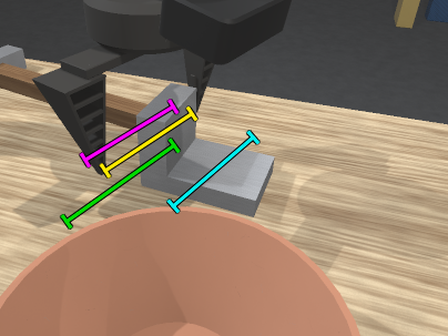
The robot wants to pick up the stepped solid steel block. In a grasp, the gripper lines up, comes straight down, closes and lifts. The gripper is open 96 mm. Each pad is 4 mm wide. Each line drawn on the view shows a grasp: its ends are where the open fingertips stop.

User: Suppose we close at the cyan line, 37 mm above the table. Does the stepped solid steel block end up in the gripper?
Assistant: No
